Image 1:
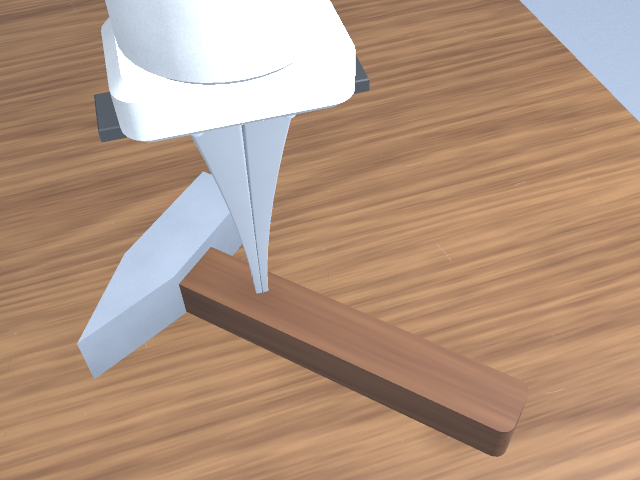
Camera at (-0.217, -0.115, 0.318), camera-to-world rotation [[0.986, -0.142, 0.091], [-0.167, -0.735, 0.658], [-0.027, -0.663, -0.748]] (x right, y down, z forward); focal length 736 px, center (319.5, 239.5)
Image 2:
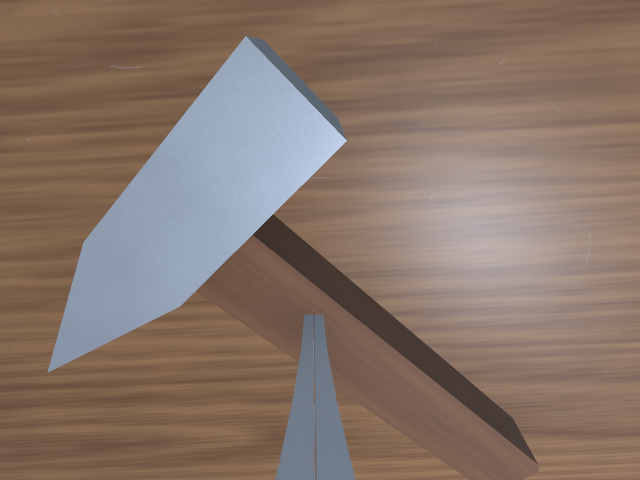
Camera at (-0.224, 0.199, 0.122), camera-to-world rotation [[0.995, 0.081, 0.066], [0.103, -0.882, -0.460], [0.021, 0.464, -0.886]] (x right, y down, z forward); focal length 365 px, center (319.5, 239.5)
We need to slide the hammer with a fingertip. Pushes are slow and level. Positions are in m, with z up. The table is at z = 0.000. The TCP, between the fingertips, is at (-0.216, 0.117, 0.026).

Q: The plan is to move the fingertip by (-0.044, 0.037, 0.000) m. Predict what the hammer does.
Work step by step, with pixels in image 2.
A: The push goes from (313, 325) to (172, 214).
In image 2, it goes mostly left.
The center of mass is at (214, 226). Projected to the push's height, it's at (206, 241).
The push's line passes through the center of mass.
Pushing left, through the center of mass, slides it with almost no turn.
Answer: It slides along with almost no turn.

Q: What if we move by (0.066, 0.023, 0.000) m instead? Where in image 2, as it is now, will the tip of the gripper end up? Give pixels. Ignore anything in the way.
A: (524, 282)
